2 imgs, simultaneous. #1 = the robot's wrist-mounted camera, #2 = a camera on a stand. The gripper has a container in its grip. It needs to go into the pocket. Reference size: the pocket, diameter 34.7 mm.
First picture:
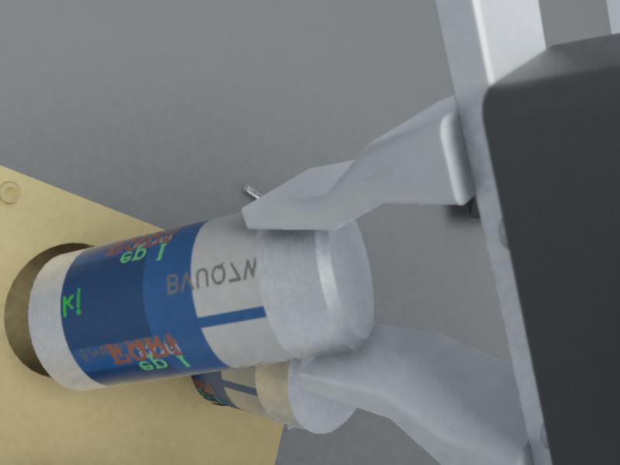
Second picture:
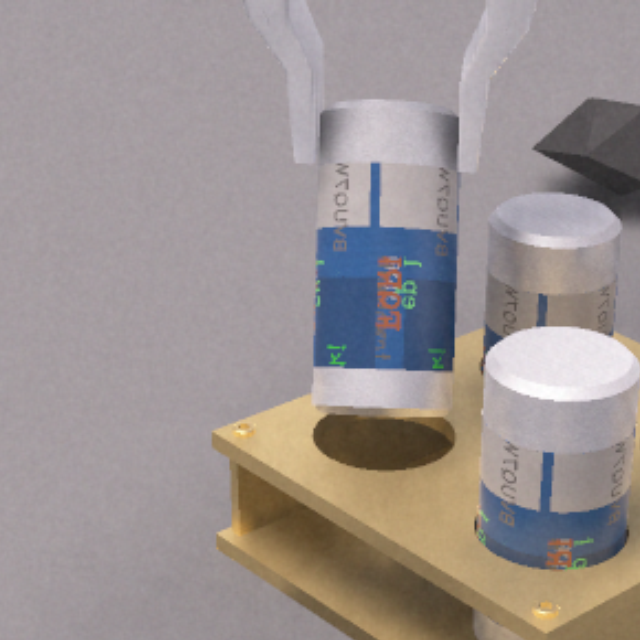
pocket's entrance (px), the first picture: (73, 310)
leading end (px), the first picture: (73, 321)
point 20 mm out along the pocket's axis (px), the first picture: (114, 319)
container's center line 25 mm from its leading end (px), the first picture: (161, 305)
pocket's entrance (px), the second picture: (384, 435)
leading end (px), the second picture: (382, 415)
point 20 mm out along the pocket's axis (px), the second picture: (385, 360)
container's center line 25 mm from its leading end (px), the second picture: (385, 309)
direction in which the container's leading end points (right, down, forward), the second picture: [-0.04, 1.00, 0.08]
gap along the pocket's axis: 8 mm
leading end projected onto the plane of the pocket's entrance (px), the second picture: (381, 443)
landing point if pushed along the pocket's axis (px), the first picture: (58, 318)
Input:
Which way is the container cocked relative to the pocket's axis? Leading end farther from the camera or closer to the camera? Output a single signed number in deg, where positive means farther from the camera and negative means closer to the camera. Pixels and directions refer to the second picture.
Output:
-27
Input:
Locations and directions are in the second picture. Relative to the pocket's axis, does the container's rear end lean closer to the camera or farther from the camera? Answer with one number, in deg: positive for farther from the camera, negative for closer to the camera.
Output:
27
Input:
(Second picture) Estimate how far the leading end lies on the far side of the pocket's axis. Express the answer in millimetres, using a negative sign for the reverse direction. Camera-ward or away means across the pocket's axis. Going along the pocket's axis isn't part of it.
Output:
-4
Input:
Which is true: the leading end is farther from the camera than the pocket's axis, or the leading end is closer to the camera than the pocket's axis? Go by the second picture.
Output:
closer
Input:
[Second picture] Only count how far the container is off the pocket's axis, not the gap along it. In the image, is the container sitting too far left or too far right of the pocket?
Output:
Left
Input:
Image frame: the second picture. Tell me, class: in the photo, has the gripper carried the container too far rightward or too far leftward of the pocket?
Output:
It has carried it too far leftward.
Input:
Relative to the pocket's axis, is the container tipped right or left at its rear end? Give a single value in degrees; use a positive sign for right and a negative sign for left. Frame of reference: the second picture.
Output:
1
